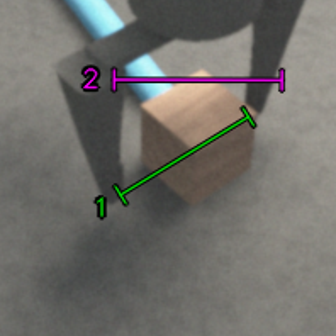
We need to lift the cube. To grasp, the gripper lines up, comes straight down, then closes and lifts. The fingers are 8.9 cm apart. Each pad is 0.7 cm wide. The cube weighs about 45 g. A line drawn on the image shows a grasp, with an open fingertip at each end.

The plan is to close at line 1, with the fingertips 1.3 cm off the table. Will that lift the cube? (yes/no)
yes
